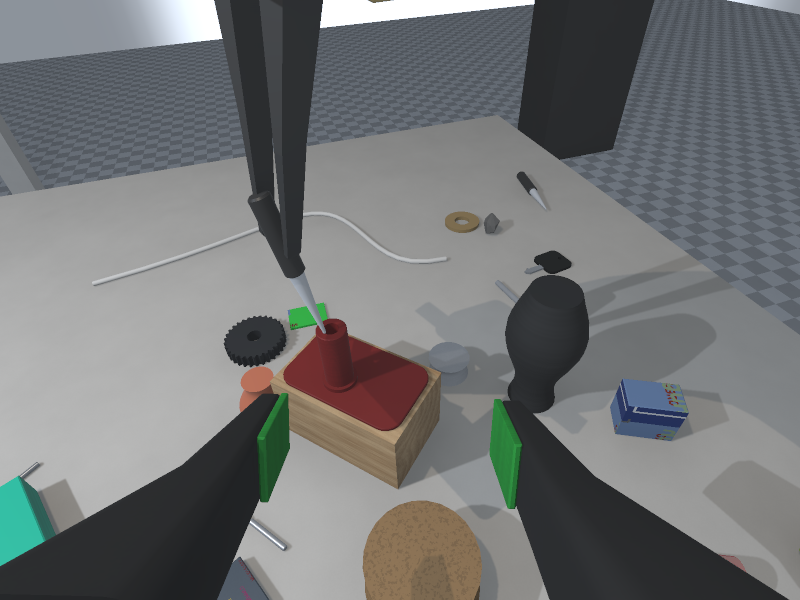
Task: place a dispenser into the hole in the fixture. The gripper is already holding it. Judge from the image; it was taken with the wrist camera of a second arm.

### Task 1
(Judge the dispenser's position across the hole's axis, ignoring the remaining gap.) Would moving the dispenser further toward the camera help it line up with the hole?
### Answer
No
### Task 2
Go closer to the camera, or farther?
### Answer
Farther.
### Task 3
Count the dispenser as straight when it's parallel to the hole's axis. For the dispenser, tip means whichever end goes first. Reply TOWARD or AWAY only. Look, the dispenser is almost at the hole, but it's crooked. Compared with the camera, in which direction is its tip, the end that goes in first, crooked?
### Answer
TOWARD
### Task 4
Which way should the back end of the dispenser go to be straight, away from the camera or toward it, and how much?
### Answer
Toward the camera, 10 degrees.
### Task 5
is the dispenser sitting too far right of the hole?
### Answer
no
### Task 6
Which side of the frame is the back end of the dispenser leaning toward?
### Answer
Left
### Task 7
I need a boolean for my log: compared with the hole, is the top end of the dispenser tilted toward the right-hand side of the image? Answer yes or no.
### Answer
no
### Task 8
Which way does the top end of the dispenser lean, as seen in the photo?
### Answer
Left
